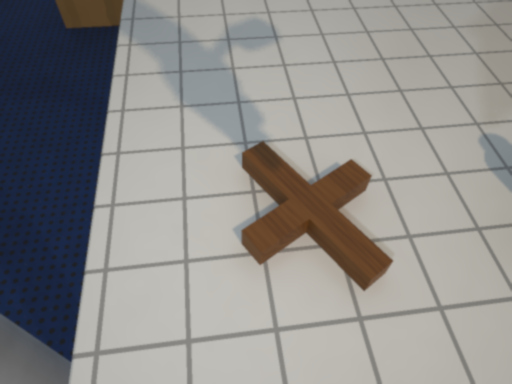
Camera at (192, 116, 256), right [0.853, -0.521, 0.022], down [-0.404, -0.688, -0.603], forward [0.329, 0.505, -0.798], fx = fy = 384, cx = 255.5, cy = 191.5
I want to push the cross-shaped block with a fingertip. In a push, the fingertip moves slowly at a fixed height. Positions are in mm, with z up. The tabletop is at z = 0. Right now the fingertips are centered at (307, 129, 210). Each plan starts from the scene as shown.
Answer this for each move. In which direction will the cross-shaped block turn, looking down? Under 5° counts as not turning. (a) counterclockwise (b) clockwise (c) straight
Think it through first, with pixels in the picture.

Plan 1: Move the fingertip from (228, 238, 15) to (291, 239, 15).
Center of mass: (308, 208)
Path: (200, 260) to (276, 219)
Looking along the push, its line passes 2 mm left of the center of mass.
That leaves almost no lever to turn it.
Answer: c

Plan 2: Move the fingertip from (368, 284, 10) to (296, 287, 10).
Center of mass: (308, 208)
Path: (320, 147) to (248, 177)
Looking along the push, its line passes 49 mm right of the center of mass.
Pushing on the right turns it counterclockwise.
Answer: a

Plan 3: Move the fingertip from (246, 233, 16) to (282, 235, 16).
Center of mass: (308, 208)
Path: (226, 252) to (269, 227)
The line of the push goes through the center of mass.
That leaves almost no lever to turn it.
Answer: c

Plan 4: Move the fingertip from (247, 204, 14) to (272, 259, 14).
Center of mass: (308, 208)
Path: (249, 287) to (241, 212)
Looking along the push, its line passes 53 mm left of the center of mass.
Pushing on the left turns it clockwise.
Answer: b

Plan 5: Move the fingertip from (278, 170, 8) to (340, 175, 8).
Center of mass: (308, 208)
Path: (316, 309) to (382, 259)
Looking along the push, its line passes 64 mm right of the center of mass.
Pushing on the right turns it counterclockwise.
Answer: a

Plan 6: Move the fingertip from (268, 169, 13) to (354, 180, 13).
Center of mass: (308, 208)
Path: (305, 314) to (393, 243)
Looking along the push, its line passes 61 mm right of the center of mass.
Pushing on the right turns it counterclockwise.
Answer: a

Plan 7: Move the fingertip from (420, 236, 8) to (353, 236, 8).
Center of mass: (308, 208)
Path: (402, 162) to (341, 194)
Looking along the push, its line passes 1 mm left of the center of mass.
That leaves almost no lever to turn it.
Answer: c

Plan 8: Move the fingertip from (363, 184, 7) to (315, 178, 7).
Center of mass: (308, 208)
Path: (395, 237) to (351, 273)
Looking along the push, its line passes 58 mm left of the center of mass.
Pushing on the left turns it clockwise.
Answer: b
